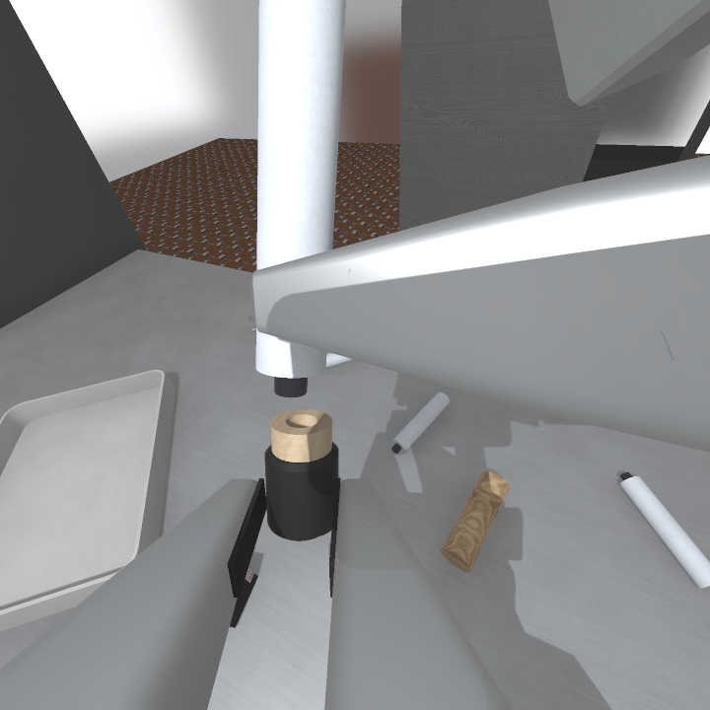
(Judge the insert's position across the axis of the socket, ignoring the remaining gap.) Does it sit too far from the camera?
No.
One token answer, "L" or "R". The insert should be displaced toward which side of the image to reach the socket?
R
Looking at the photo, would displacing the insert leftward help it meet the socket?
No
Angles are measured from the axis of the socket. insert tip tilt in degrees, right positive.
-3
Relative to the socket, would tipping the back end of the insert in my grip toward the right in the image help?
No
